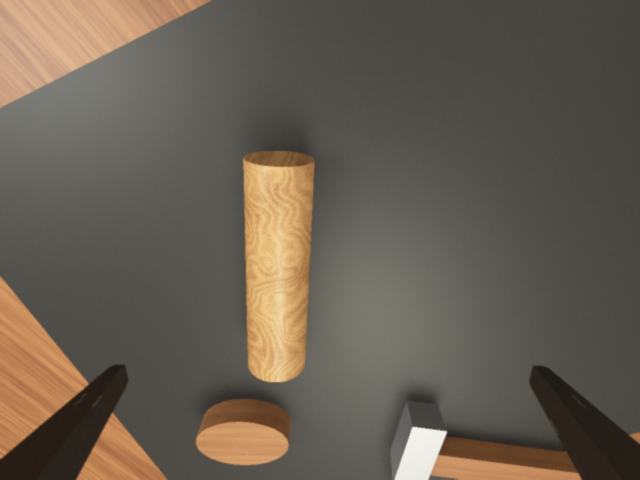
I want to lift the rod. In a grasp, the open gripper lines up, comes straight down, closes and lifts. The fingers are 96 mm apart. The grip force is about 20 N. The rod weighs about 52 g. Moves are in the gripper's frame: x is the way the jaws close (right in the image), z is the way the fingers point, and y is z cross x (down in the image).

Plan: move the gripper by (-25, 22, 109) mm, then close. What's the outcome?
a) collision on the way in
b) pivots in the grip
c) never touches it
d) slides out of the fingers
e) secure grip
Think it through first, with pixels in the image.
Open fingertips: (181, 256) and (373, 256)
Their height above the table: 12 mm
Way in: clear.
The fingers overlap it by 19 mm from their tips.
Width at the pads: 30 mm
Once gripped, the pads press on it head-on.
Weight: about 52 g
Center of mass: (277, 271), 6 mm horizontally from the middle of where it's gripped
The pads can hold that.
Answer: e
